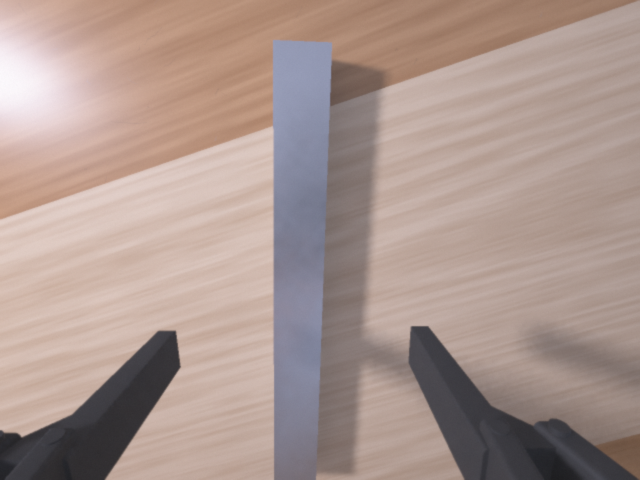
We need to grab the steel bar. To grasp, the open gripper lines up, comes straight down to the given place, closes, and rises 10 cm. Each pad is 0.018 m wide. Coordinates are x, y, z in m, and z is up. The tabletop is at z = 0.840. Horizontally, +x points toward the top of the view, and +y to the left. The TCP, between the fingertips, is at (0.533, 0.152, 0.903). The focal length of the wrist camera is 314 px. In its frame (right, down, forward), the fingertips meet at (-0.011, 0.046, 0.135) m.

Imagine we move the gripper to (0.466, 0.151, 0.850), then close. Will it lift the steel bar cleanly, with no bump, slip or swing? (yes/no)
no

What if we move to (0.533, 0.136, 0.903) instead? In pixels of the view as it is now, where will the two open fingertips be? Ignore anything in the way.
(216, 349) and (446, 344)

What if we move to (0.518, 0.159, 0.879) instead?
(186, 349) and (379, 346)
